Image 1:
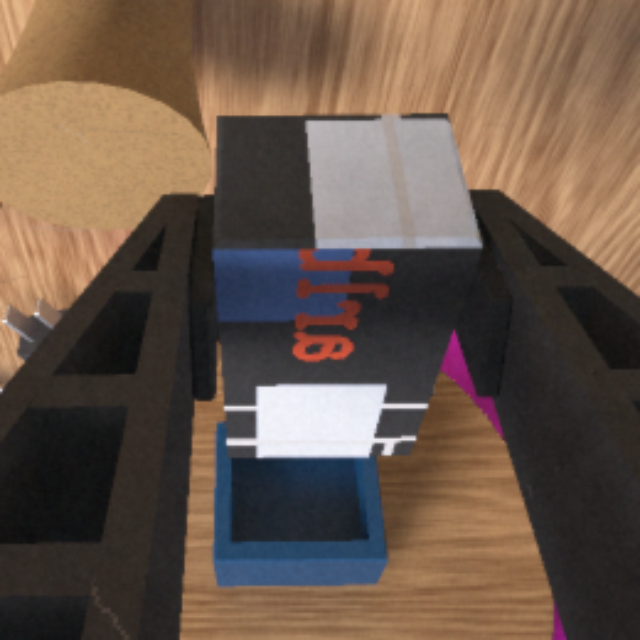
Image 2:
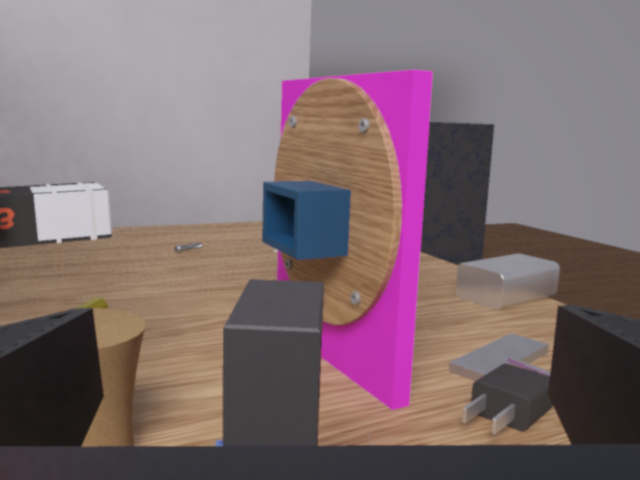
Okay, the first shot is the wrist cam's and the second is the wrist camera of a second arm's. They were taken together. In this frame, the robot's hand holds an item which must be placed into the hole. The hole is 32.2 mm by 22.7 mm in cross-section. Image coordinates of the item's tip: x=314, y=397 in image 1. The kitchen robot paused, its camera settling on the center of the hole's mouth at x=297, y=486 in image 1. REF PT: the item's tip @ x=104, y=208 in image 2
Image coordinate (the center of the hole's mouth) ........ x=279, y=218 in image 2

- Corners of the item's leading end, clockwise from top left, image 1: x=234, y=347, x=388, y=345, x=403, y=452, x=233, y=454
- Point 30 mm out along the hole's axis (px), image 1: x=301, y=444
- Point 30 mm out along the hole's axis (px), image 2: x=217, y=221
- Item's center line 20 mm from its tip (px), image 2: x=50, y=212
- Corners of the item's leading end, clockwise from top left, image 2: x=97, y=183, x=108, y=191, x=112, y=235, x=100, y=223
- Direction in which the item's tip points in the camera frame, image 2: [0.88, -0.10, 0.46]
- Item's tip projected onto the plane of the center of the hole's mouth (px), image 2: x=279, y=202
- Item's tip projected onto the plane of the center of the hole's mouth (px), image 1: x=298, y=523

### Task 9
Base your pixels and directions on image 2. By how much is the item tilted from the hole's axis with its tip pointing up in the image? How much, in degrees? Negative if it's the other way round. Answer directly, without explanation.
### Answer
2.3

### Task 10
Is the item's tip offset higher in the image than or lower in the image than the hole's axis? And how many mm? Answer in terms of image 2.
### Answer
7.6 mm higher
